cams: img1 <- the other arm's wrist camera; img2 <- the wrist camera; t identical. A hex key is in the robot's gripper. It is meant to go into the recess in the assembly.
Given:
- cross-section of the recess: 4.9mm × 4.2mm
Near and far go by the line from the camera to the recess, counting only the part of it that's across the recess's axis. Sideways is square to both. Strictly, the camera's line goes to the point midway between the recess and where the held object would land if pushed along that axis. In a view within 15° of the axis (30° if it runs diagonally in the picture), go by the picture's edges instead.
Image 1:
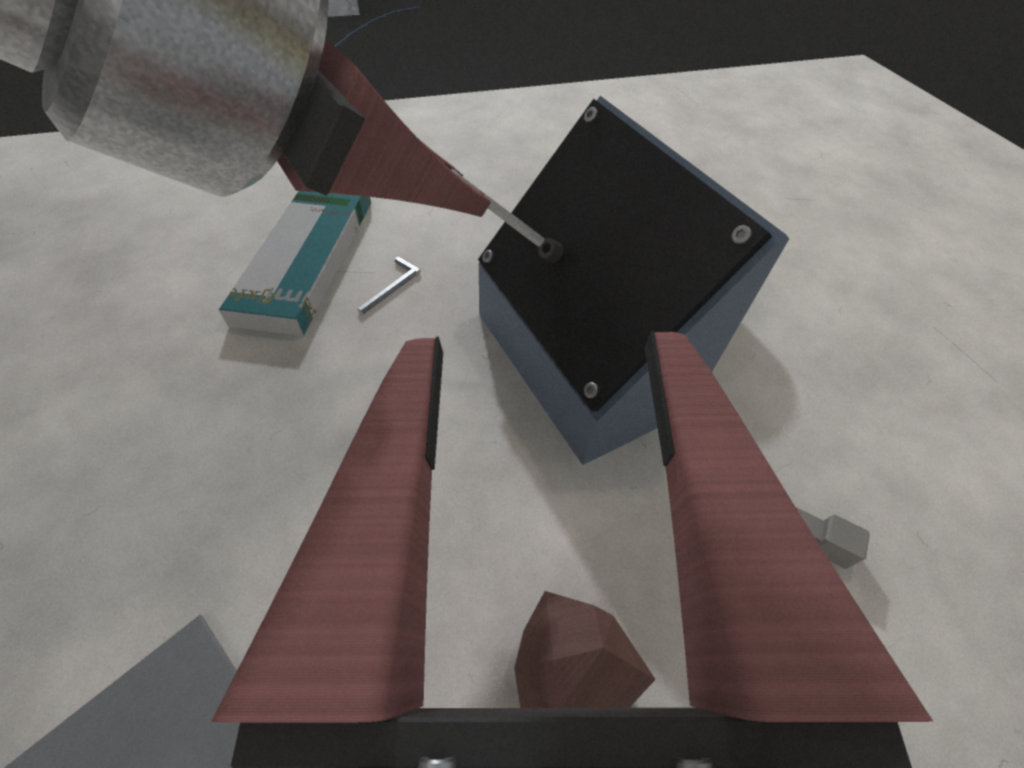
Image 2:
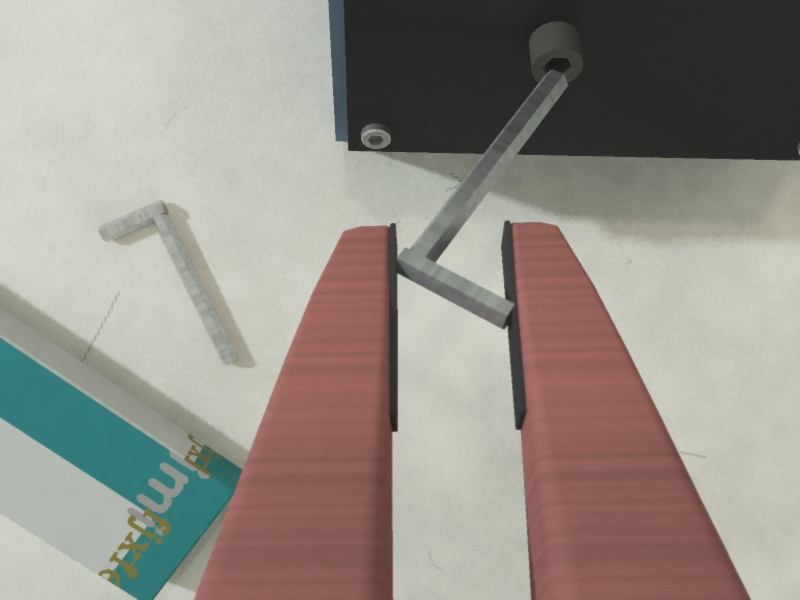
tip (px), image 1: x=541, y=242
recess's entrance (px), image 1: x=546, y=247
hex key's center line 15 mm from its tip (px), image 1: x=512, y=220
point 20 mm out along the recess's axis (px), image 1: x=514, y=231
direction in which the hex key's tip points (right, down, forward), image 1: [0.80, 0.49, 0.36]
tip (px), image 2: x=557, y=79
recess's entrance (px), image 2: x=557, y=67
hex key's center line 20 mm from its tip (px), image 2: x=495, y=159
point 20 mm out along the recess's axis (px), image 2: x=570, y=164
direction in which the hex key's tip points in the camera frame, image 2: [0.55, -0.72, 0.42]
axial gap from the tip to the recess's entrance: 0.34 cm
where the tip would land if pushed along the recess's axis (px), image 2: x=555, y=64
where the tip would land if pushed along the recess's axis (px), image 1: x=546, y=245
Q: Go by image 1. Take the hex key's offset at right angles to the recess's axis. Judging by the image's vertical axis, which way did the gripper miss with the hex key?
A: Up
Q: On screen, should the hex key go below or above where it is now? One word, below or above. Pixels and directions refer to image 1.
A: below
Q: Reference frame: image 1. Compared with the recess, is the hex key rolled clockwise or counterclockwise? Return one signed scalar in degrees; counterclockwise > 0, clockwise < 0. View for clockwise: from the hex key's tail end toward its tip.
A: 4.2
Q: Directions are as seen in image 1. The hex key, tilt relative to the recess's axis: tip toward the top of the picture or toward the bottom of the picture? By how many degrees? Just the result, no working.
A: down, 8.3°
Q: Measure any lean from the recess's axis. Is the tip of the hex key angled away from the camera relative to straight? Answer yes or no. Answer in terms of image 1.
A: no
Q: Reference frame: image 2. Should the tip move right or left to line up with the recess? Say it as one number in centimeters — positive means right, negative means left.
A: 0.03
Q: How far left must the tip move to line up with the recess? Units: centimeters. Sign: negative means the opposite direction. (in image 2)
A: -0.03
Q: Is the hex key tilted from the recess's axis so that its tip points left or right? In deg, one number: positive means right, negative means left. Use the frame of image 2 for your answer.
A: 31.5
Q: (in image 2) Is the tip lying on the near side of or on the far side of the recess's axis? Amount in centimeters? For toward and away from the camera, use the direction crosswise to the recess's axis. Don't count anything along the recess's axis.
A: near side, 0.09 cm
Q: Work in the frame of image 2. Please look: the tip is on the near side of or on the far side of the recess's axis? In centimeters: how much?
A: near side, 0.09 cm
